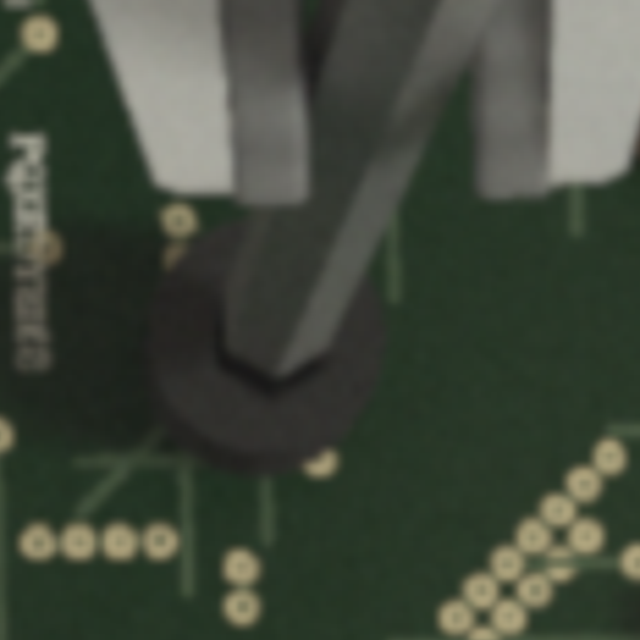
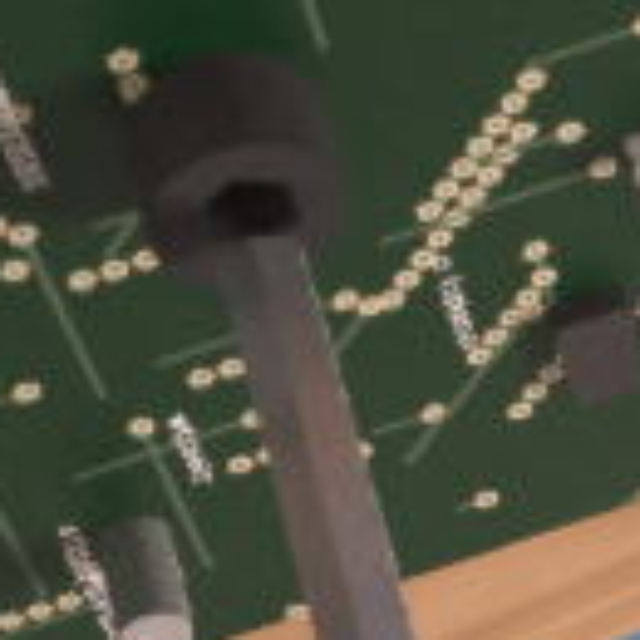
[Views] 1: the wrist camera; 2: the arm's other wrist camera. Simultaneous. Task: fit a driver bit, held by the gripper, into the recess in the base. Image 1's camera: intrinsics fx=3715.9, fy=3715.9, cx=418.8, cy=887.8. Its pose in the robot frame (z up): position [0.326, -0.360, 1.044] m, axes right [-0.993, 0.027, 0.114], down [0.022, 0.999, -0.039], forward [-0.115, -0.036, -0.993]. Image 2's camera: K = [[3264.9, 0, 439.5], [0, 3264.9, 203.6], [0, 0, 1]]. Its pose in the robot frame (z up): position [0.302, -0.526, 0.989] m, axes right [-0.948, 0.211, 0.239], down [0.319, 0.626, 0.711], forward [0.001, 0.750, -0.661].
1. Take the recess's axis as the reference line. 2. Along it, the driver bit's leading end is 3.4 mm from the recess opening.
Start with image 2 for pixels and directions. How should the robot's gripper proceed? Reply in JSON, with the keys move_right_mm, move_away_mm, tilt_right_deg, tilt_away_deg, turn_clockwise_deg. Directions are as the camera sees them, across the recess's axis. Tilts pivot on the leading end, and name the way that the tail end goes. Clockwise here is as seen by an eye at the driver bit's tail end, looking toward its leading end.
{"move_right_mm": -0.1, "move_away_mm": 0.0, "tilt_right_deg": 0, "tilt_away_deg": 0, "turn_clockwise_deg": 0}
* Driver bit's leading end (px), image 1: [274, 322]
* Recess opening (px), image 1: [267, 335]
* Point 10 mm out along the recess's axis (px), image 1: [283, 294]
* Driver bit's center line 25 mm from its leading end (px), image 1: [321, 204]
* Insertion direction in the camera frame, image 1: [-0.11, 0.04, 0.99]
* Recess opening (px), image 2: [246, 217]
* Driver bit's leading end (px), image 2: [260, 261]
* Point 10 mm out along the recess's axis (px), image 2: [284, 351]
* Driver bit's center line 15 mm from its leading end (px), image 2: [319, 472]
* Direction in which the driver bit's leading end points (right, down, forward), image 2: [-0.24, -0.71, 0.66]
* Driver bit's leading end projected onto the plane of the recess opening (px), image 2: [248, 217]
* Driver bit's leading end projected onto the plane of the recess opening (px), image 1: [269, 335]
